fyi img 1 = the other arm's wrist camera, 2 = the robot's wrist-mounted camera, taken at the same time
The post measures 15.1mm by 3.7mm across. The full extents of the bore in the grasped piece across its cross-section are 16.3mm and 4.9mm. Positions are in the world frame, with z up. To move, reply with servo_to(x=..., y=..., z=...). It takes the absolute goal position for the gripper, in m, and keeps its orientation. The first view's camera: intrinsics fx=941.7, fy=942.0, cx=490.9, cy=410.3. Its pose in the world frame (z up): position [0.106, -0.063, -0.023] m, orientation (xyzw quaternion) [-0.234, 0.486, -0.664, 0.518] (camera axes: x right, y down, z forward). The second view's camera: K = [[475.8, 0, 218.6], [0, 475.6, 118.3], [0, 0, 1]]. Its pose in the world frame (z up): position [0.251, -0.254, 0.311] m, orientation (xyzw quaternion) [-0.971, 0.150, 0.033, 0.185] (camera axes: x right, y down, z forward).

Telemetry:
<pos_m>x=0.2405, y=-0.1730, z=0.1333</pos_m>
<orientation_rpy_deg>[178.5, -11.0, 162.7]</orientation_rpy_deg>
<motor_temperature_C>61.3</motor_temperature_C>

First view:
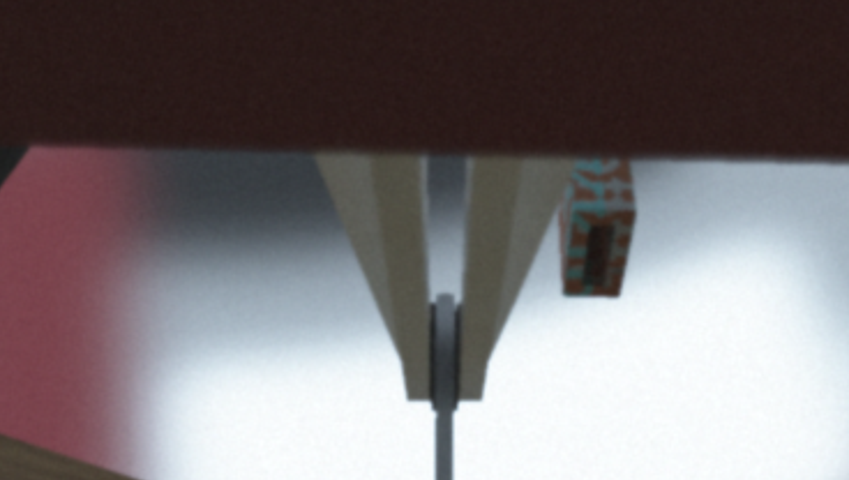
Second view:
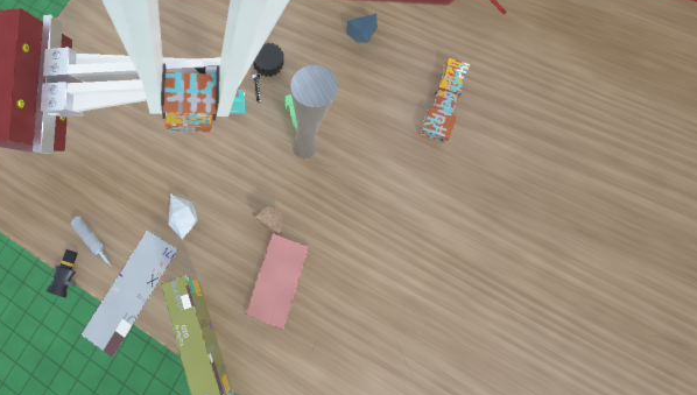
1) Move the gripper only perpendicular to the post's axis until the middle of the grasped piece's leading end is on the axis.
servo_to(x=0.2647, y=-0.1503, z=0.1382)
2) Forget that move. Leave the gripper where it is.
servo_to(x=0.2405, y=-0.1730, z=0.1333)
